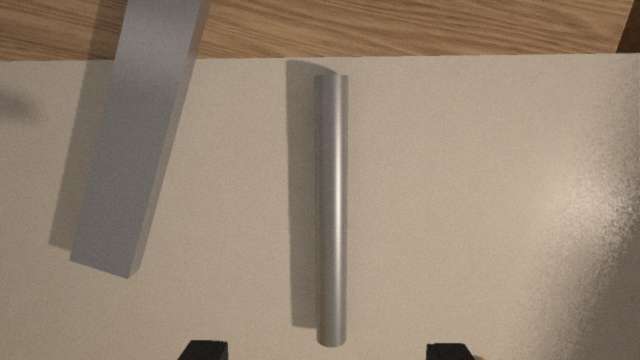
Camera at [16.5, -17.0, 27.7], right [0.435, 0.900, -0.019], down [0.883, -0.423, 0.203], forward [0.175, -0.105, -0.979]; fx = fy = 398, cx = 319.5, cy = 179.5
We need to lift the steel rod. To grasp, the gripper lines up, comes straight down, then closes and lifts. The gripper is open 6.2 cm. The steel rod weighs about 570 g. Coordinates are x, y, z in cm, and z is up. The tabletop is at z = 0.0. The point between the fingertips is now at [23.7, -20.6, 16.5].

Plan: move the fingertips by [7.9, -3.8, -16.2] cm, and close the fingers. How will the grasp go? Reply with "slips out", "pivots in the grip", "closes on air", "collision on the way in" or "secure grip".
pivots in the grip

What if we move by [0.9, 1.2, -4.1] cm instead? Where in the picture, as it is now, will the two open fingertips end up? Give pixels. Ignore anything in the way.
[289, 300] and [437, 302]

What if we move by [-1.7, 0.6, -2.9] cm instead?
[238, 265] and [402, 267]
